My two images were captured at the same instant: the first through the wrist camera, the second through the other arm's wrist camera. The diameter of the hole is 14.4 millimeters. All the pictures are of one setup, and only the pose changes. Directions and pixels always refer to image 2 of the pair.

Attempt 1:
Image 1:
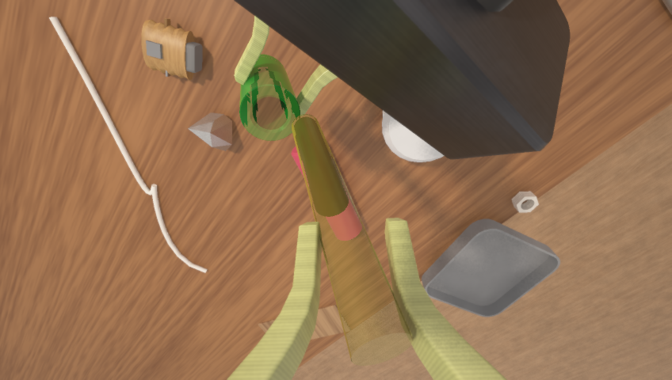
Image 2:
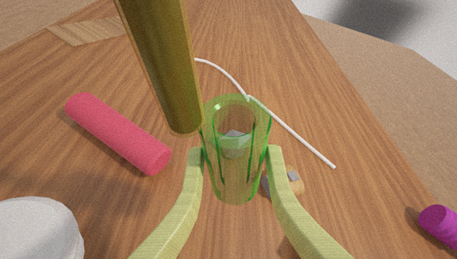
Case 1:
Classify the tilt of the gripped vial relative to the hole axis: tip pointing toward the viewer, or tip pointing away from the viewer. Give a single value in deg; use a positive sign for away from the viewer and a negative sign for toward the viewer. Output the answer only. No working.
0

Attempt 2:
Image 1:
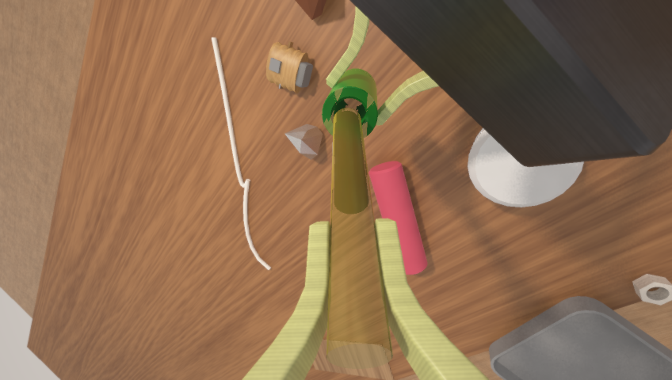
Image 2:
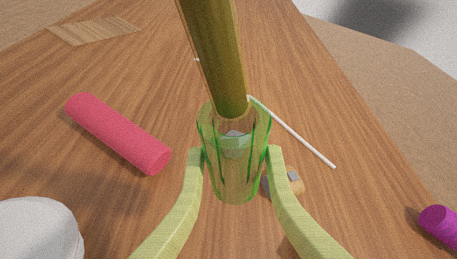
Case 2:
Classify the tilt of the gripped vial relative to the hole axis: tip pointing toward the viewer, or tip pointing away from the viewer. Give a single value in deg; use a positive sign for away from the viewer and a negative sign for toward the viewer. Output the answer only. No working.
-3

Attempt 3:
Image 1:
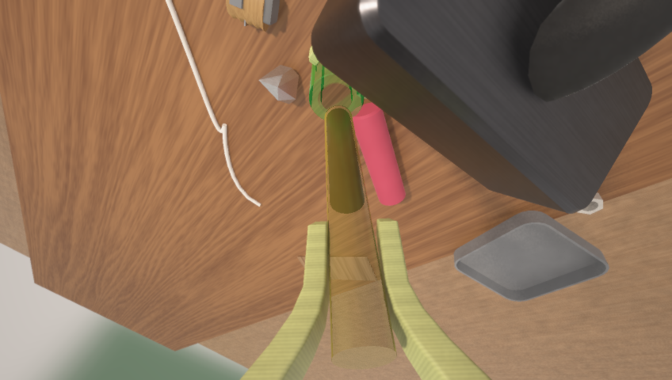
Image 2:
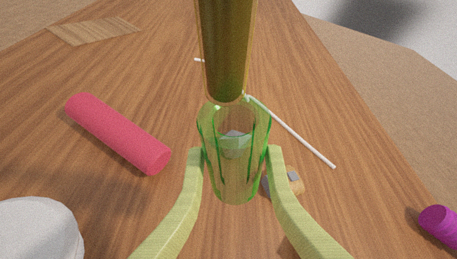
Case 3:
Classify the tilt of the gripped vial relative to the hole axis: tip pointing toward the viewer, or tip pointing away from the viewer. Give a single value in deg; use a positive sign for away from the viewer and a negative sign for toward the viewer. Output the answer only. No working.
8

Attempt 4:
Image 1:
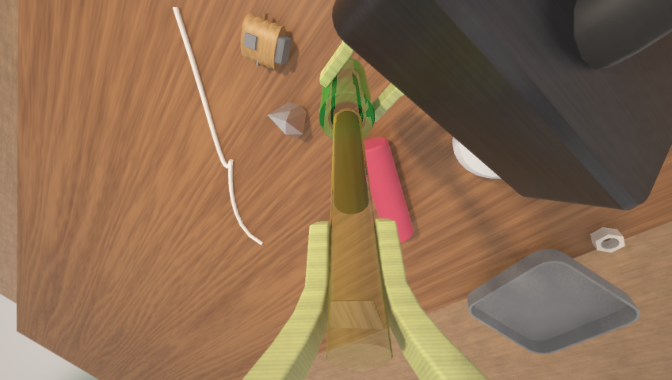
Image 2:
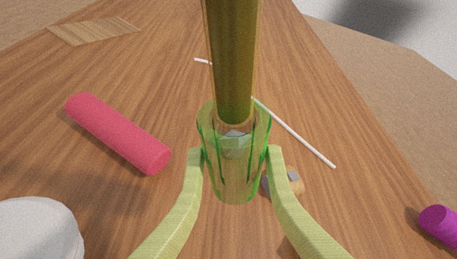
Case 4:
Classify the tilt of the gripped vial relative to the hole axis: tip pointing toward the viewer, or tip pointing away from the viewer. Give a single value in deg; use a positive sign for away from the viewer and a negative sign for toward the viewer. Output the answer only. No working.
0

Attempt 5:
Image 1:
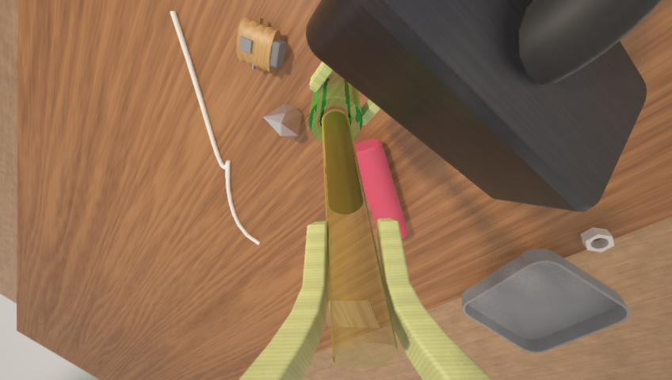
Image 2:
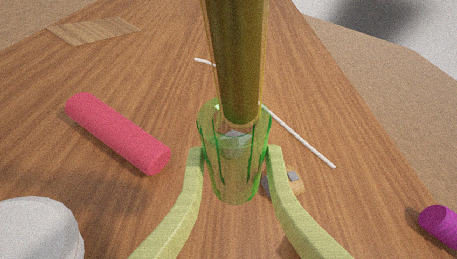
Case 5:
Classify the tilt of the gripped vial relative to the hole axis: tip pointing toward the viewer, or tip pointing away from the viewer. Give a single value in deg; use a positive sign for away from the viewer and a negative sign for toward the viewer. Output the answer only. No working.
3
